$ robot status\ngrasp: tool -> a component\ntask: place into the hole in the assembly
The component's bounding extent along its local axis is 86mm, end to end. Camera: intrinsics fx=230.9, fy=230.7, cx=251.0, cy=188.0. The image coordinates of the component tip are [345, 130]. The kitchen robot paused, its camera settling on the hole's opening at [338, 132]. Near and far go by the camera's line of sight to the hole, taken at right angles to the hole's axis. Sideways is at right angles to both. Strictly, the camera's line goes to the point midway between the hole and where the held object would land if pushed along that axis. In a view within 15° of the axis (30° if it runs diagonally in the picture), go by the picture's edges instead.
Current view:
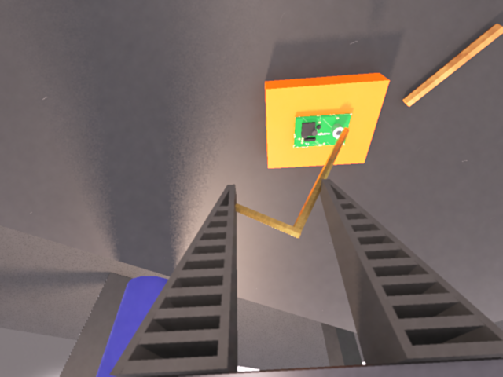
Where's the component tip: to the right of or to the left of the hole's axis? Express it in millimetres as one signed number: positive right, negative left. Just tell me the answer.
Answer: 4.5
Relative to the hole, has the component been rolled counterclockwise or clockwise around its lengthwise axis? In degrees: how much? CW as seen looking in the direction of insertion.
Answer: Unclear from this view: probably between 32 degrees clockwise and 15 degrees counterclockwise. I'd look again from closer, or from another side.
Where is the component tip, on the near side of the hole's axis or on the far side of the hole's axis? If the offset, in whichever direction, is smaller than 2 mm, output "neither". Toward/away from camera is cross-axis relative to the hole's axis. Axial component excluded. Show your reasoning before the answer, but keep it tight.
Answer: Leading end at [345, 130], hole at [338, 132]
Gap along the axis ≈ 10.1 mm
Pushed straight in, it lands at [341, 122]
Its miss has a component of 7.3 px to the near side
Scale that way ≈ 1.25 px/mm
Offset = 7.3 / 1.25 = 5.8 mm
=> near side
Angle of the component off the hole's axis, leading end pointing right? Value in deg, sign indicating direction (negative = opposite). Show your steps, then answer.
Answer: Leading end at [345, 130]
50 mm back along its center line: [320, 180]
If it were straight, that would be at [378, 181]
The difference has a component of 49.0 px left
At about 2.21 px/mm, that's 49.0 / 2.21 = 22.2 mm
Its back end leans asin(22.2 / 50) = 26° that way, so its leading end points right
=> 26
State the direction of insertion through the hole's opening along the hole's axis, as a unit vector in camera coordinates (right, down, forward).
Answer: [0.00, -0.67, 0.74]
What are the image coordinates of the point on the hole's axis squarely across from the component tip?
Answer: [343, 140]
